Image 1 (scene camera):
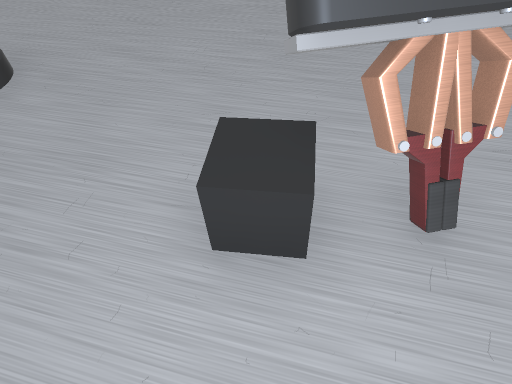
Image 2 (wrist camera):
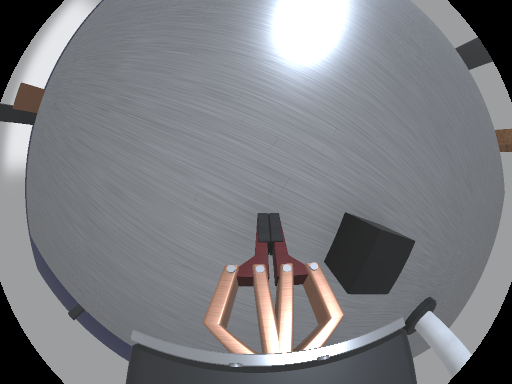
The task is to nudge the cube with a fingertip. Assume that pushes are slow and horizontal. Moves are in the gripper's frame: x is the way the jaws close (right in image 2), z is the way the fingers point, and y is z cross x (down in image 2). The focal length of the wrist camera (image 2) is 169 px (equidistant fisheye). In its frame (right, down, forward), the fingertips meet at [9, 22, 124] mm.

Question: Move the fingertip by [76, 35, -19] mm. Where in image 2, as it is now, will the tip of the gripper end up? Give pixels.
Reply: [348, 259]

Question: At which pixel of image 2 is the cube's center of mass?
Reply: [368, 253]

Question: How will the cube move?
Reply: It slides, and turns counterclockwise by about 60° (seen from above).
